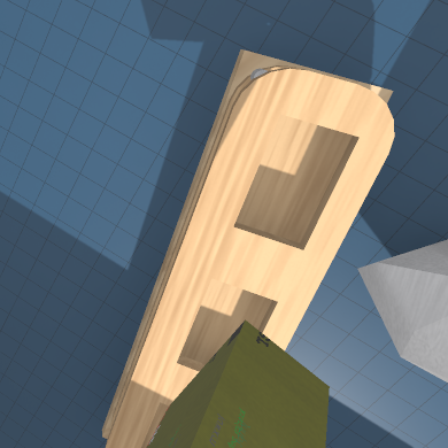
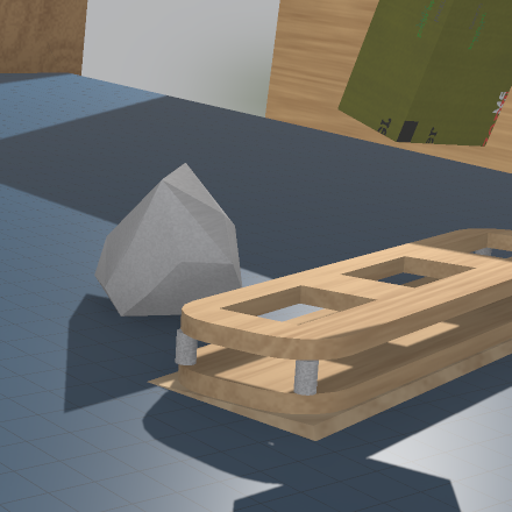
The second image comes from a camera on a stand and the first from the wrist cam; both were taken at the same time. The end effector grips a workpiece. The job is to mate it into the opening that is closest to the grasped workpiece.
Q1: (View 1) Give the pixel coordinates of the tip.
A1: (240, 397)
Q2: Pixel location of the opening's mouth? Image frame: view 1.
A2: (224, 334)
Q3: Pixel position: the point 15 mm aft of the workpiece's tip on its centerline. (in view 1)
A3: (224, 443)
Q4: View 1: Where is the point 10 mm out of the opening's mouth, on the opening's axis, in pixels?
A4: (226, 354)
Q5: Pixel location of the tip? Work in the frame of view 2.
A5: (412, 128)
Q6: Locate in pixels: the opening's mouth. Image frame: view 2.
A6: (409, 271)
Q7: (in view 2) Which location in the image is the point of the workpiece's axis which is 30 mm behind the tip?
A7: (458, 16)
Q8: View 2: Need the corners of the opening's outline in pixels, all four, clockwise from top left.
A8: (339, 274), (404, 256), (476, 267), (414, 287)
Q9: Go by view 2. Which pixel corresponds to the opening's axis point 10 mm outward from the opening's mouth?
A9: (413, 235)
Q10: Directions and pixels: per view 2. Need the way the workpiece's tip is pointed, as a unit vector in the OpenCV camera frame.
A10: [-0.26, 0.86, 0.43]
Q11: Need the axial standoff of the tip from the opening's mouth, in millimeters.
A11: 40.2 mm
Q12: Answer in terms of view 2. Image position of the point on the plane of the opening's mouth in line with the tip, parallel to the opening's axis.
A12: (397, 279)
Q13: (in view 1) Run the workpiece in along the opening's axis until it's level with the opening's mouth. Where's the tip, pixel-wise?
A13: (229, 300)
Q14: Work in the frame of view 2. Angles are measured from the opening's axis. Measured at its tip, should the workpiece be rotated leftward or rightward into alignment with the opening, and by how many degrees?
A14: Rightward, 16.5°
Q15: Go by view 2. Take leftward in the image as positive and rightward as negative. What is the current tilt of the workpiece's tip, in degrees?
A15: 16.5°
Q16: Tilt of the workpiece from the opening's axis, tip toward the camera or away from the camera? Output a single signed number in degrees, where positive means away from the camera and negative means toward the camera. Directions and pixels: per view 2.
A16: 7.3
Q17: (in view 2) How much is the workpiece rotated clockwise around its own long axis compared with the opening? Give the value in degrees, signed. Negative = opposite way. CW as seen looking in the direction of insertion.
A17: 12.4
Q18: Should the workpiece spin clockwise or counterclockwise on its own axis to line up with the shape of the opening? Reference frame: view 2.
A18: counterclockwise
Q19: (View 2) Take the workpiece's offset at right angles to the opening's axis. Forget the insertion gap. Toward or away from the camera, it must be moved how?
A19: Away from the camera
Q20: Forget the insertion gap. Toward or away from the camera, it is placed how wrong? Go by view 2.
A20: Too much toward the camera
